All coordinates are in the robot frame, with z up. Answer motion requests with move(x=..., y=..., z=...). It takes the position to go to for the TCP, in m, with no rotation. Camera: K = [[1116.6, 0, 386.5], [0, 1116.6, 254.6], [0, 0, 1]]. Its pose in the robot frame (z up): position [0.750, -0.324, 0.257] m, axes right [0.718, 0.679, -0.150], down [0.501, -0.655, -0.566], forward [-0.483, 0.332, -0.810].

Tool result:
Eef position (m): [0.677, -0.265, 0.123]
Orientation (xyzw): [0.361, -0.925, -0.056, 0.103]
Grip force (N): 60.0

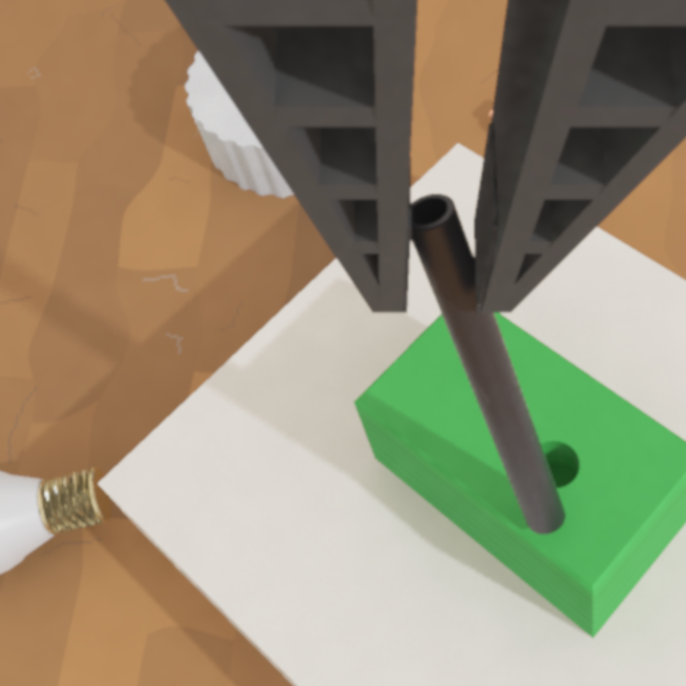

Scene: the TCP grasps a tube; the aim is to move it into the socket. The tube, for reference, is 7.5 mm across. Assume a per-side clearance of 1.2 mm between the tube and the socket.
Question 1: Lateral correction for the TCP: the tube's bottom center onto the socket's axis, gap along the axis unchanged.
move(x=0.671, y=-0.255, z=0.123)
